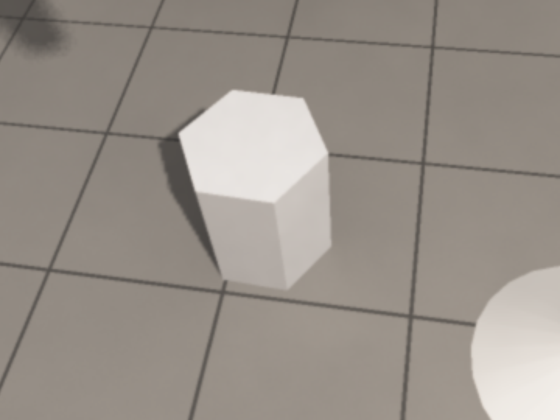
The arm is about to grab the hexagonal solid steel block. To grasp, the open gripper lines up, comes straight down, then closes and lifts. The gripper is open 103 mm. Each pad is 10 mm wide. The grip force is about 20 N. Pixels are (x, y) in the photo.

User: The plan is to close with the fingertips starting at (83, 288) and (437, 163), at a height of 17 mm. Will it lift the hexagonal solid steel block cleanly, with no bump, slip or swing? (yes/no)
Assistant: yes
